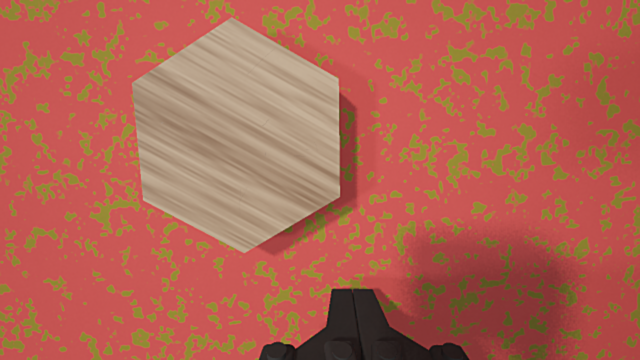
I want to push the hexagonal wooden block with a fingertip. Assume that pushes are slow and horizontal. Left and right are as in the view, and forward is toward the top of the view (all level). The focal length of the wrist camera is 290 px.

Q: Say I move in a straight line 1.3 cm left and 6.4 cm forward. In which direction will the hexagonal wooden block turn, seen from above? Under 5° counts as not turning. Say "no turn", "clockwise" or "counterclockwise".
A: counterclockwise
